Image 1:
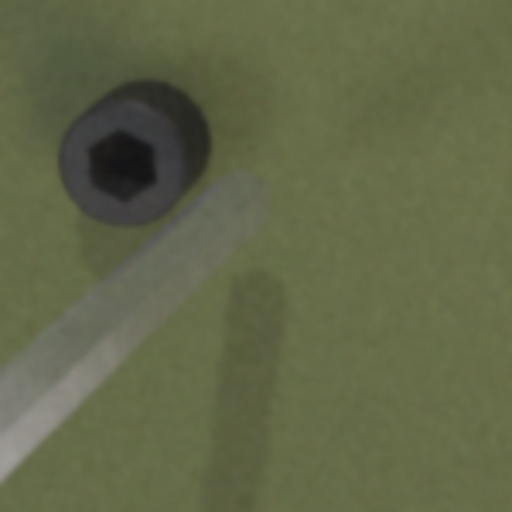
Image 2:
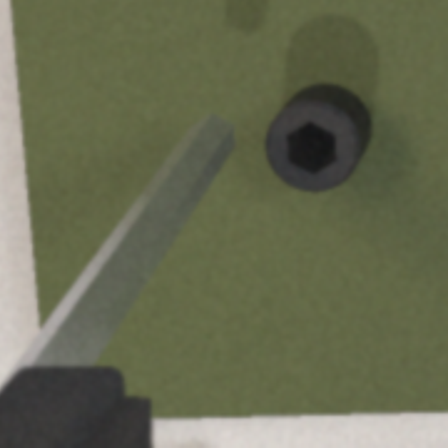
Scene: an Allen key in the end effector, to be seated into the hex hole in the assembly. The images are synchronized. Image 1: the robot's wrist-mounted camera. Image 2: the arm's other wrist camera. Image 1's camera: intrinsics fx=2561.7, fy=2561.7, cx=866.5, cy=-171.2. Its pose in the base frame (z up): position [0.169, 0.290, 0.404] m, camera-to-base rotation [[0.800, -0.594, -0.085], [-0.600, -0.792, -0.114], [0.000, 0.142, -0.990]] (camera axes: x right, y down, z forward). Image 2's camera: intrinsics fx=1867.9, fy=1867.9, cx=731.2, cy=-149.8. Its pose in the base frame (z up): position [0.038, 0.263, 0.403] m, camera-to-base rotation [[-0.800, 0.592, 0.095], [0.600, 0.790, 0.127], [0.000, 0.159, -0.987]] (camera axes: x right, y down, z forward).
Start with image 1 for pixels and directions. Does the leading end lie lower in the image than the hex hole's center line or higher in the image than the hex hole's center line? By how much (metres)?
0.0018 m lower
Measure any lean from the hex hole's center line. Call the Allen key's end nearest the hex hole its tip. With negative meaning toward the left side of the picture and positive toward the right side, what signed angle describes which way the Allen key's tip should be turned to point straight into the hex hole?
-2°
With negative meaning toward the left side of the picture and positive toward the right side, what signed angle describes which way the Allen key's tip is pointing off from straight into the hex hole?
+2°
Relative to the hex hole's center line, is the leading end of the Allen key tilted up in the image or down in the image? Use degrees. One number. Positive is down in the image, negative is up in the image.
1
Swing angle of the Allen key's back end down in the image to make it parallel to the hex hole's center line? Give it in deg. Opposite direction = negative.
1
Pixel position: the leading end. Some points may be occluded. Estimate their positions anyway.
(242, 199)
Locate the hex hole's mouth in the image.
(122, 165)
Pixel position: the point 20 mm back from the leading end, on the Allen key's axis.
(144, 290)
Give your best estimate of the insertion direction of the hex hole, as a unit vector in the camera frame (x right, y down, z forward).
[0.00, -0.14, 0.99]
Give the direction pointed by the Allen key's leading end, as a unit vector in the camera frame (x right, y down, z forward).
[0.04, -0.12, 0.99]
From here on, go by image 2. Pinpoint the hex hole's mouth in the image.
(311, 148)
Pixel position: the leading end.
(214, 135)
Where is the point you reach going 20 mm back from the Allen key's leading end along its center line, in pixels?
(156, 217)
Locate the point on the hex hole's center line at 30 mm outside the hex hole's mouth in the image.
(223, 273)
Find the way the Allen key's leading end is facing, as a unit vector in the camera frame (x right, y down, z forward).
[-0.04, -0.18, 0.98]
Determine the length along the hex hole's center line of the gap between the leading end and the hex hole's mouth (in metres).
0.0017
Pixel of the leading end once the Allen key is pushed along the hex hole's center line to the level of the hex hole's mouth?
(219, 129)
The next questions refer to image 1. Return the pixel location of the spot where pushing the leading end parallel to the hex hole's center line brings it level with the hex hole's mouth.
(249, 192)
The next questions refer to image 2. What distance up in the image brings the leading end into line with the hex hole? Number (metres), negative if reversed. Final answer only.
-0.0018
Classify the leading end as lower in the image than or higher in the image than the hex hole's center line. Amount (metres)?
0.0018 m higher
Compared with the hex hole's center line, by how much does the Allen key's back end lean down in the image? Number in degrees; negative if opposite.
1
